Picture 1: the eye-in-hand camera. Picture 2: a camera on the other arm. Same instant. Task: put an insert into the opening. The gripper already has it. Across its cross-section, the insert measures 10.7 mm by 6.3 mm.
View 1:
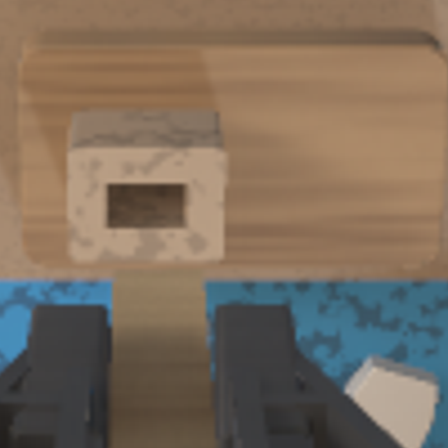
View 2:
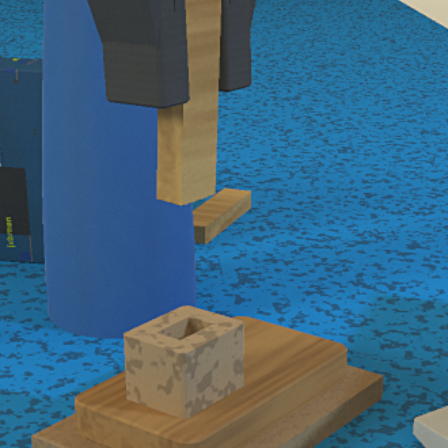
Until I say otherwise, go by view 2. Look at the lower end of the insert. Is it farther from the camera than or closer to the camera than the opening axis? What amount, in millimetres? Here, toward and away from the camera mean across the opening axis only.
1.3 mm farther
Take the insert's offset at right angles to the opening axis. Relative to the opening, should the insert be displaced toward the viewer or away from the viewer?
Toward the viewer
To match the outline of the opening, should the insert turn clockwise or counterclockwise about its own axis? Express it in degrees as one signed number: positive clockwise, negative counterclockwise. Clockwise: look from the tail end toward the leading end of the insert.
0
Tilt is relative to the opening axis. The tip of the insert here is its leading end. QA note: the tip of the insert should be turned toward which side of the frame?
Right
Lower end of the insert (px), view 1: (158, 292)
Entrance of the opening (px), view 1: (146, 205)
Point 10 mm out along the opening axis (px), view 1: (146, 234)
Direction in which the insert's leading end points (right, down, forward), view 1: [-0.01, -0.40, 0.92]
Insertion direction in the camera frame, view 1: [-0.01, -0.36, 0.93]
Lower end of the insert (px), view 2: (186, 197)
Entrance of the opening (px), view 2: (184, 328)
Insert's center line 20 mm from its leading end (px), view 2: (188, 96)
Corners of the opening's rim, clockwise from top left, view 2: (155, 332), (189, 316), (213, 324), (180, 340)
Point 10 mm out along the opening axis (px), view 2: (183, 283)
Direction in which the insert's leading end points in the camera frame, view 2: [-0.06, 0.89, 0.45]
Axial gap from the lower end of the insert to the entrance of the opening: 28.0 mm
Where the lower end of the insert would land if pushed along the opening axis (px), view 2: (188, 325)
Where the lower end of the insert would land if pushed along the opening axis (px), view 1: (157, 204)
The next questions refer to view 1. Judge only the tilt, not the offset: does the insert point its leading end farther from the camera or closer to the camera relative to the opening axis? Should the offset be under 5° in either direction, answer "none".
none
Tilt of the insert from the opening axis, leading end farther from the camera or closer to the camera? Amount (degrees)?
2° closer
